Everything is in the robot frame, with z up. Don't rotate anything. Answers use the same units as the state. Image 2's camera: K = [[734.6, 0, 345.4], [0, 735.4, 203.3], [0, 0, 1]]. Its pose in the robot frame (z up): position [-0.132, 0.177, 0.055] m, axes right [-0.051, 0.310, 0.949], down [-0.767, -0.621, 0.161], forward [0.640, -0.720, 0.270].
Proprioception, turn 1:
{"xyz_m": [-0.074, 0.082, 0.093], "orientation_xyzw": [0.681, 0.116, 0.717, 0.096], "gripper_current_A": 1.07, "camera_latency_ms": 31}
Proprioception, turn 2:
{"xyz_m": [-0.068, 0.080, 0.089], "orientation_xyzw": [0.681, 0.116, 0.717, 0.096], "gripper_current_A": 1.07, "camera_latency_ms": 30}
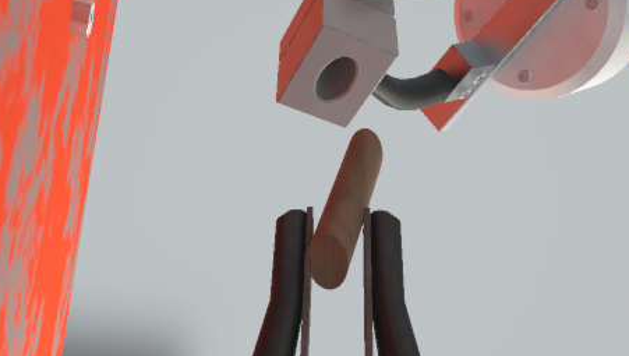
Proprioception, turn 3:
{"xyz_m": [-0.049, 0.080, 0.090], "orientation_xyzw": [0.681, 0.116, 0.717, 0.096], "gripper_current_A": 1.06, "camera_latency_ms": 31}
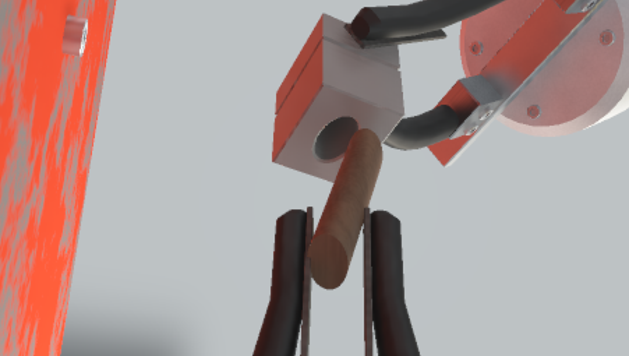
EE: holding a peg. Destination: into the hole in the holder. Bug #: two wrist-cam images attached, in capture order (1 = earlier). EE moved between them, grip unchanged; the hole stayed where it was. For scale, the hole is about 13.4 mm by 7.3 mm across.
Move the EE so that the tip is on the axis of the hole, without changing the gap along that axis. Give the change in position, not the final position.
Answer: [0.000, -0.004, -0.005]
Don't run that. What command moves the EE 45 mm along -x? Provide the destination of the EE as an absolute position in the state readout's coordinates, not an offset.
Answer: [-0.094, 0.080, 0.090]
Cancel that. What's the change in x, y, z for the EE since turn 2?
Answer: [0.019, 0.000, 0.001]
